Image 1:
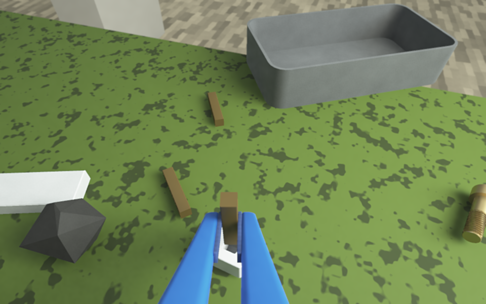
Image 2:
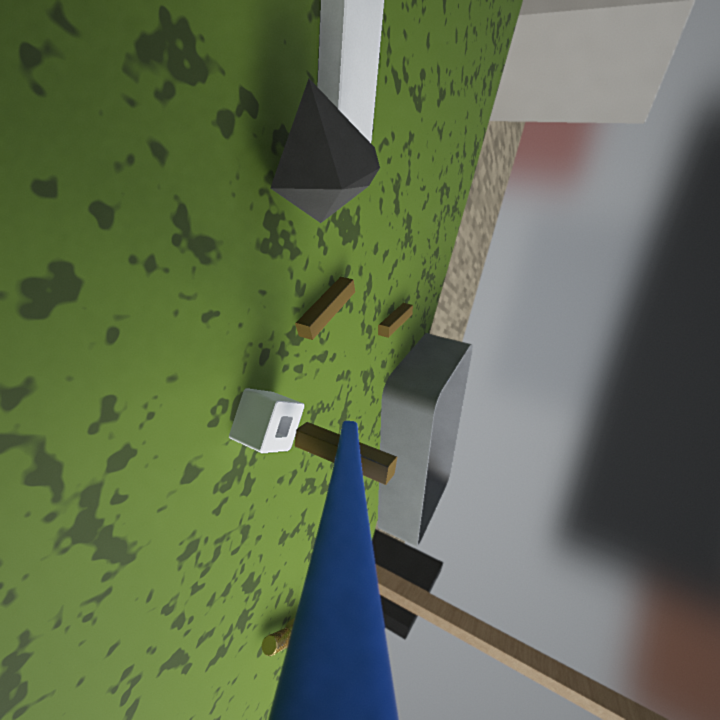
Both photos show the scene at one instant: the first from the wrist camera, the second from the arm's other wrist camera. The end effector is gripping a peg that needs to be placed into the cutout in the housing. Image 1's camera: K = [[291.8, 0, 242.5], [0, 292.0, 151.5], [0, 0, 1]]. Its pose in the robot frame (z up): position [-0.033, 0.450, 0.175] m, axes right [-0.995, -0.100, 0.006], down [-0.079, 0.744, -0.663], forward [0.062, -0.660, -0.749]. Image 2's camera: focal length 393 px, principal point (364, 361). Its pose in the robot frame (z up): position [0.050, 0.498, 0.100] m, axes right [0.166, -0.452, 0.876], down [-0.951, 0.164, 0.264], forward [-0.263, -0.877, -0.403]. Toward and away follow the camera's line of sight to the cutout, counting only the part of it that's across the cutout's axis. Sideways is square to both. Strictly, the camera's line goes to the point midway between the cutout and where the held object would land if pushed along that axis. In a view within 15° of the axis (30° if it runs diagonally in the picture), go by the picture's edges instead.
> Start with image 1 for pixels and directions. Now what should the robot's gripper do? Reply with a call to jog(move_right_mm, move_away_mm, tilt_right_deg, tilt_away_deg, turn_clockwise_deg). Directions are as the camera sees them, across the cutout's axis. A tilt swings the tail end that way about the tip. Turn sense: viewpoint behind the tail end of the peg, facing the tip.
jog(0.0, 0.0, 0, 0, 25)
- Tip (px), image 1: (231, 237)
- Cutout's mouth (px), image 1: (231, 244)
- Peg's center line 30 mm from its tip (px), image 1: (229, 209)
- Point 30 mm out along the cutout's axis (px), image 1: (230, 218)
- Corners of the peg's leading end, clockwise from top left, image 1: (224, 231), (238, 231), (238, 244), (223, 244)
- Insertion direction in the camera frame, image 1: [-0.01, 0.66, 0.75]
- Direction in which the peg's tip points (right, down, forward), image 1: [0.00, 0.67, 0.75]
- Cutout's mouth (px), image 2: (284, 427)
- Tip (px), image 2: (301, 433)
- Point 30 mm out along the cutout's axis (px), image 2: (349, 454)
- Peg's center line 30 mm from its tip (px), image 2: (369, 461)
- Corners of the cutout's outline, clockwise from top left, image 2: (281, 415), (293, 416), (287, 437), (274, 438)
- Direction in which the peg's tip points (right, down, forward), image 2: [-0.88, -0.26, 0.40]
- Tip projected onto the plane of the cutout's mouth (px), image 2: (284, 426)
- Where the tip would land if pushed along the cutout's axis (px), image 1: (231, 244)
